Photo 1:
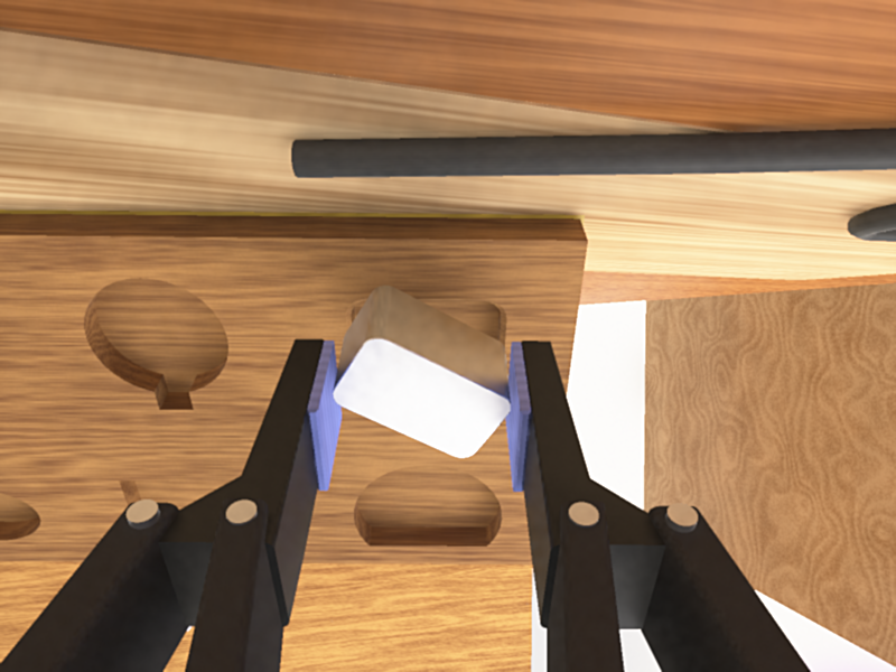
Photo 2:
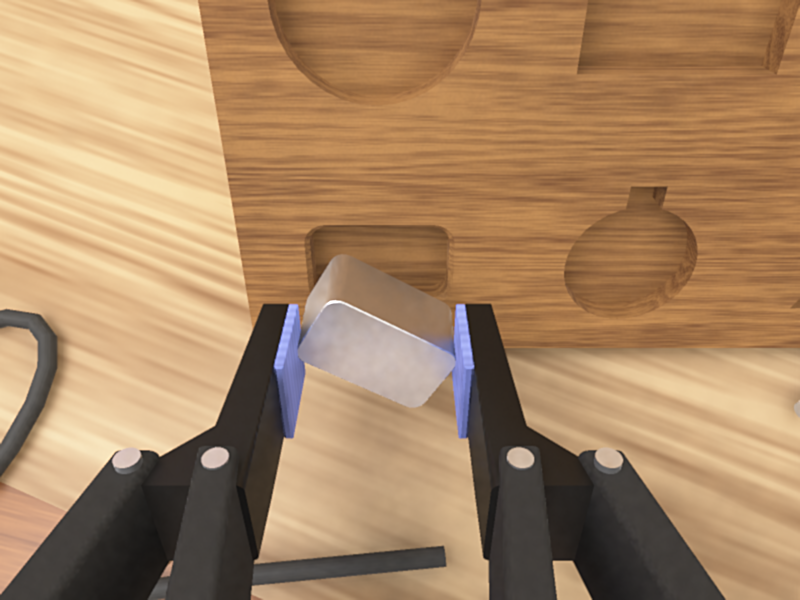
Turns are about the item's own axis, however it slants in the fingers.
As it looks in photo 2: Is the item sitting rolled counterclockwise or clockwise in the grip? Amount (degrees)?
30.8 deg clockwise
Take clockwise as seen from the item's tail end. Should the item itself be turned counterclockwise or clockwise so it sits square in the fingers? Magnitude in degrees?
30.8 deg counterclockwise
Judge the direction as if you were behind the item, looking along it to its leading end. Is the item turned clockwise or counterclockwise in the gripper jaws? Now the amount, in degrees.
30.8 deg clockwise
